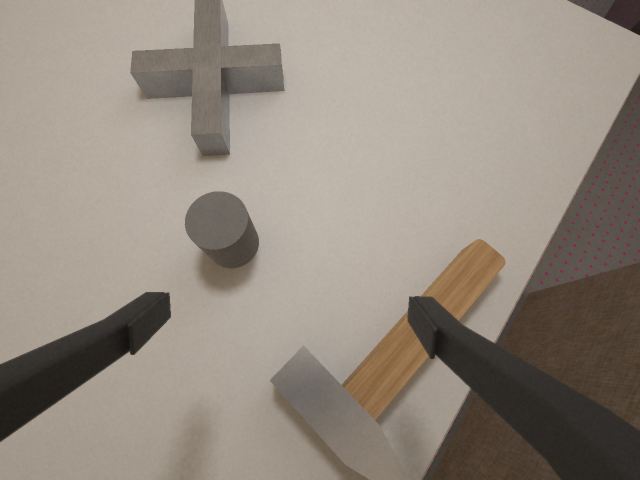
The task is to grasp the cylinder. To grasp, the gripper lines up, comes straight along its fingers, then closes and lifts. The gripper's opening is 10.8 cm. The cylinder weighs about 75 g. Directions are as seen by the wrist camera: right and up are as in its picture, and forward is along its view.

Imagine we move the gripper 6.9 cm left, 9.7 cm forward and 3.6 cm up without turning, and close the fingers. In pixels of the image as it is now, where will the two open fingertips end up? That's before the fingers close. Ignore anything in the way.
(133, 230) and (280, 233)

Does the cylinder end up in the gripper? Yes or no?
Yes

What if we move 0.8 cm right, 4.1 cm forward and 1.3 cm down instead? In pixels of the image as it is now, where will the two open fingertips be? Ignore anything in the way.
(215, 313) and (403, 316)

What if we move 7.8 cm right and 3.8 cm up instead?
(343, 221) and (578, 226)

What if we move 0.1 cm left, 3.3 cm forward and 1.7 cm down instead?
(194, 324) and (391, 327)

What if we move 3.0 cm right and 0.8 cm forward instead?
(241, 301) and (465, 304)
